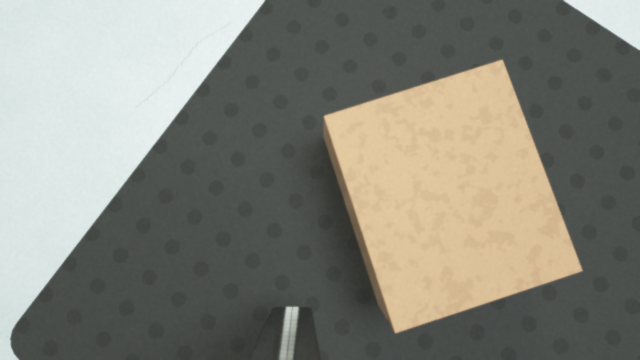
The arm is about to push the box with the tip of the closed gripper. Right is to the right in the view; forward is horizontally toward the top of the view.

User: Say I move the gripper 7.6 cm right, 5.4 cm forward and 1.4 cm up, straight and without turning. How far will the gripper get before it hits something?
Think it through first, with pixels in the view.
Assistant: Path of the gripper's tip: [292, 310] to [523, 153]
Height above the table: 1.7 cm to 3.1 cm
After 2.5 cm, a finger hits the box at [378, 279].
Answer: About 2.5 cm

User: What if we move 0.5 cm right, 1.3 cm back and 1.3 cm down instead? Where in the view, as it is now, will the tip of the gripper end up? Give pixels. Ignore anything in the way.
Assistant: [308, 335]

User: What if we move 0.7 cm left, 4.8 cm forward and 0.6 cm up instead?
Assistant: [271, 172]

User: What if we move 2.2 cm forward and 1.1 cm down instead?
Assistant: [296, 243]
